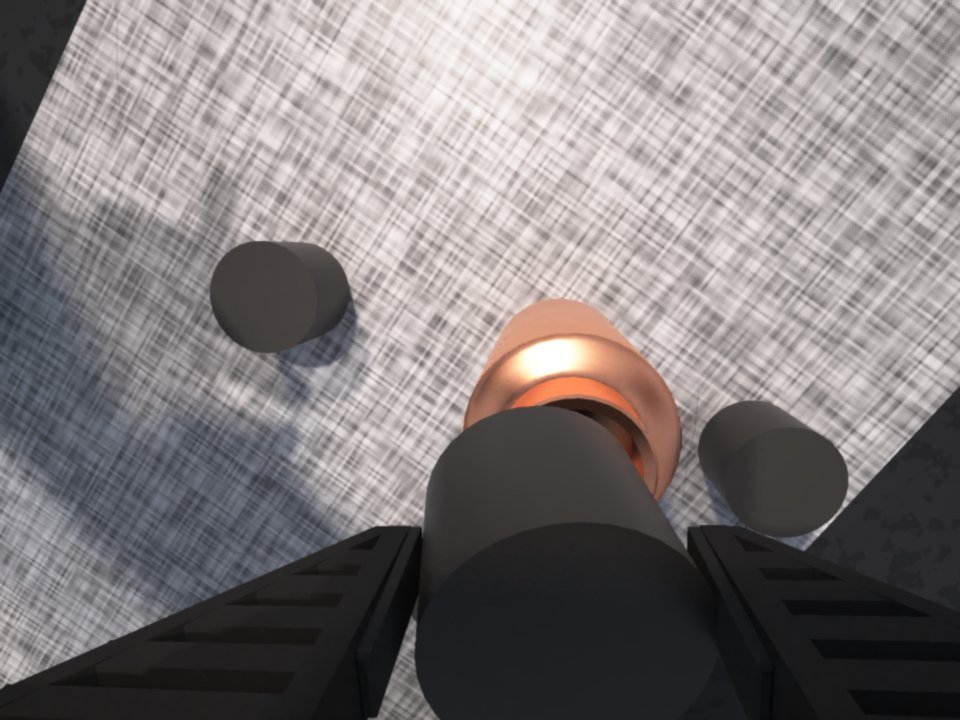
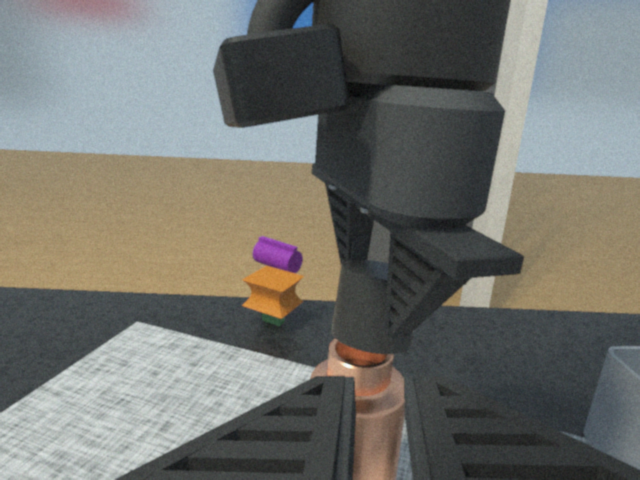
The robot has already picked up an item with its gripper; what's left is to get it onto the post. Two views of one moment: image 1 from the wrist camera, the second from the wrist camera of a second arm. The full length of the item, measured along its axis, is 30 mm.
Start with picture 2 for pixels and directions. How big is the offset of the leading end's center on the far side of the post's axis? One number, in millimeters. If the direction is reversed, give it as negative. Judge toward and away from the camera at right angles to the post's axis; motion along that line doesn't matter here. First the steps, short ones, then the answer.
Picture 2: leading end at (370, 337), post at (361, 349)
Picture 1: leading end at (531, 502), post at (575, 474)
Let g be the gap along the axis, d the offset away from picture 2's camera, and s the offset to the right in picture 2
s ≈ 3.8 mm
In picture 2 it looks 5.3 mm out along the axis: 0.84 g + 0.55 d - 0.01 s = 5.3
In picture 1 it looks -7.6 mm across the axis (right is positive): 0.84 d - 0.54 s = -7.6
Solving: g = 10.7 mm, d = -6.6 mm
Answer: -6.6
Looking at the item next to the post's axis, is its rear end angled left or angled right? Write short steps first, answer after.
Leading end at (370, 337)
30 mm back along its center line: (381, 270)
If it were straight, that would be at (376, 274)
The difference has a component of 4.9 px right
At about 2.42 px/mm, that's 4.9 / 2.42 = 2.0 mm
Its rear end leans asin(2.0 / 30) = 4° that way, so its leading end points left
Answer: right
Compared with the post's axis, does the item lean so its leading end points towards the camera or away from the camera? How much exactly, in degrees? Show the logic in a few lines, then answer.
If it were straight, the item would be seen about 58° from end-on
It's seen about 70° from end-on
Its rear end leans 70 - 58 = 12° away from the camera, so its leading end points towards the camera
Answer: towards, 12°
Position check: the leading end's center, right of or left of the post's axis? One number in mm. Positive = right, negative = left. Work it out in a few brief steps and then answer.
Leading end at (370, 337), post at (361, 349)
Gap along the axis ≈ 10.7 mm
Pushed straight on, it lands at (368, 358)
Its miss has a component of 8.4 px right
Scale that way ≈ 2.24 px/mm
Offset = 8.4 / 2.24 = 3.8 mm
Answer: +3.8
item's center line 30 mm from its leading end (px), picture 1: (567, 650)
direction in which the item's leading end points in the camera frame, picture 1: [-0.04, -0.32, 0.95]
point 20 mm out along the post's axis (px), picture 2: (364, 310)
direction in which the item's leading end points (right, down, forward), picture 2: [-0.14, 0.98, 0.16]
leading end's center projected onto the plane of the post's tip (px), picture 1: (532, 477)
